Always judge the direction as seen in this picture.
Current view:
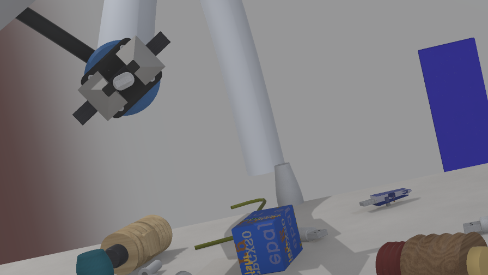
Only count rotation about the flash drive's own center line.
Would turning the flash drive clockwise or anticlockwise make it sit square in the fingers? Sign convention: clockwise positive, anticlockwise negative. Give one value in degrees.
-16
